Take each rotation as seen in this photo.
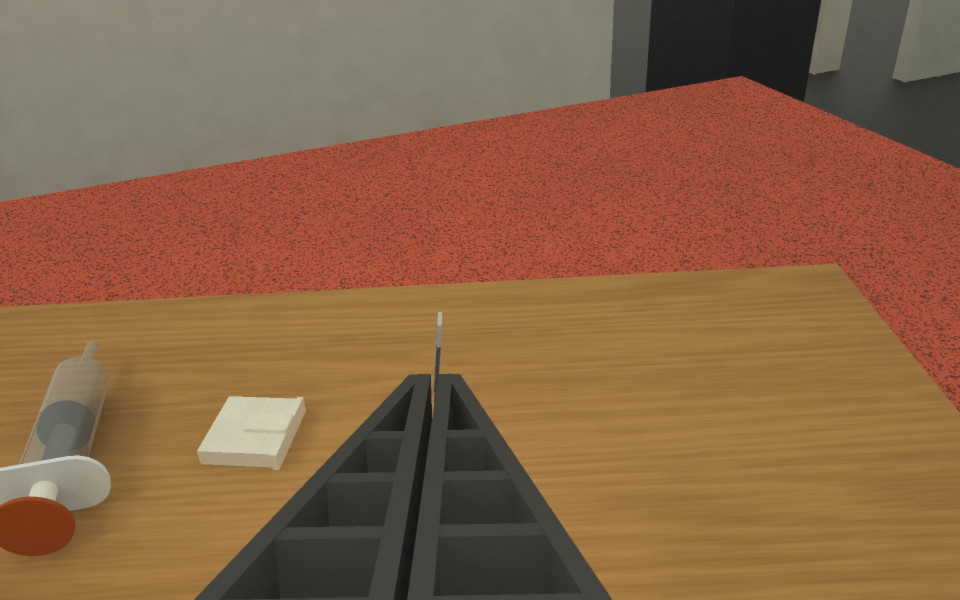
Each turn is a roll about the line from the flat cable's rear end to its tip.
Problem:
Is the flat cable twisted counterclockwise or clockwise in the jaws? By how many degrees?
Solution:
Clockwise, 5 degrees

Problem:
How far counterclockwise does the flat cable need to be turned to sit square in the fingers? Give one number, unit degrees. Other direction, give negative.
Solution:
5

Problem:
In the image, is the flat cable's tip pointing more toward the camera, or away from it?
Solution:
Away
